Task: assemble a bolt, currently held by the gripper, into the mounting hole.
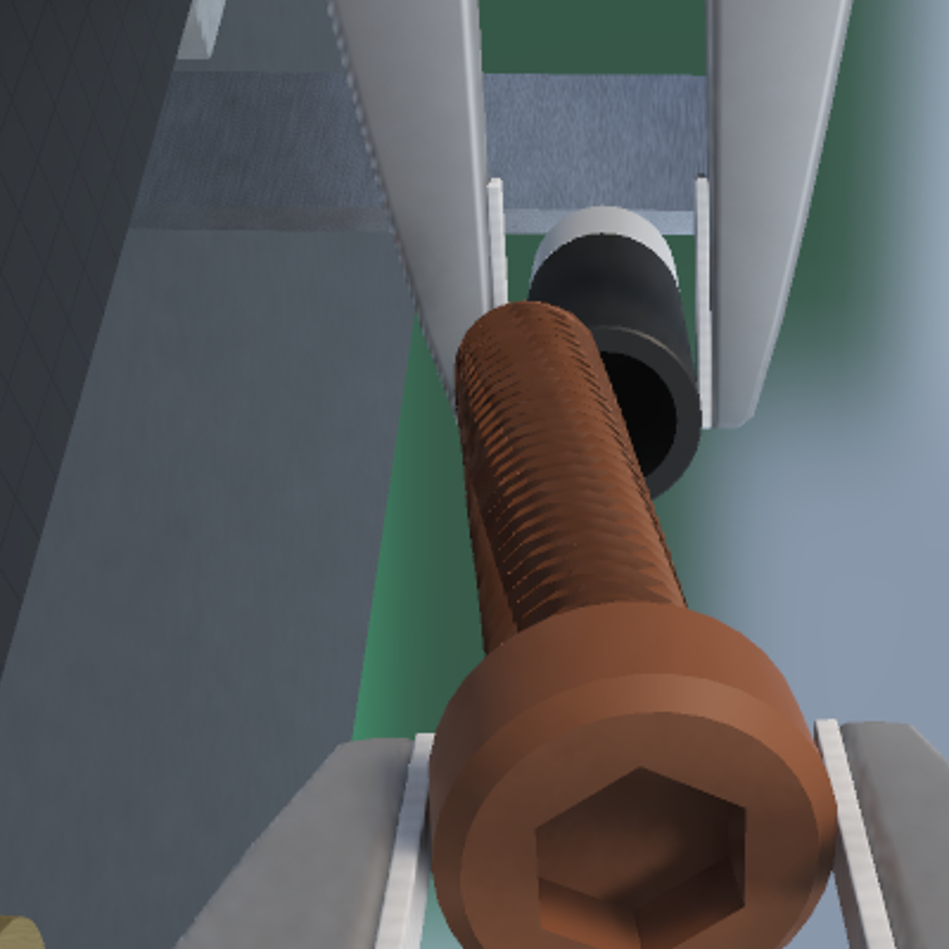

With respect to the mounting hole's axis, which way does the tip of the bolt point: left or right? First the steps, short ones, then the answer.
Tip at [526, 368]
50 mm back along its center line: [561, 520]
If it were straight, that would be at [507, 493]
The difference has a component of 55.6 px right
At about 9.36 px/mm, that's 55.6 / 9.36 = 5.9 mm
Its rear end leans asin(5.9 / 50) = 7° that way, so its tip points left
Final answer: Left
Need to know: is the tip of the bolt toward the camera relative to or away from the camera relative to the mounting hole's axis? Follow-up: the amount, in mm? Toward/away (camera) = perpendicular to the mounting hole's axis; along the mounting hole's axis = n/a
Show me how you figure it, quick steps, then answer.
Tip at [526, 368], mounting hole at [605, 421]
Gap along the axis ≈ 22.3 mm
Pushed straight in, it lands at [532, 328]
Its miss has a component of 87.9 px toward the camera
Scale that way ≈ 6.57 px/mm
Offset = 87.9 / 6.57 = 13.4 mm
Final answer: Toward, 13.4 mm
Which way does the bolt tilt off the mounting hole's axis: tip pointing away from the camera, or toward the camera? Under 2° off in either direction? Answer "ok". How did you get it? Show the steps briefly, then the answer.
Tip at [526, 368]
50 mm back along its center line: [561, 520]
If it were straight, that would be at [507, 493]
The difference has a component of 25.3 px away from the camera
At about 8.77 px/mm, that's 25.3 / 8.77 = 2.9 mm
Its rear end leans asin(2.9 / 50) = 3° that way, so its tip points toward the camera
Final answer: Toward
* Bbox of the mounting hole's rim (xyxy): [533, 352, 676, 489]
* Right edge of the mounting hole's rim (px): [676, 426]
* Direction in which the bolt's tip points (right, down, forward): [-0.16, -0.44, 0.89]
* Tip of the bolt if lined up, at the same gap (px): [605, 469]
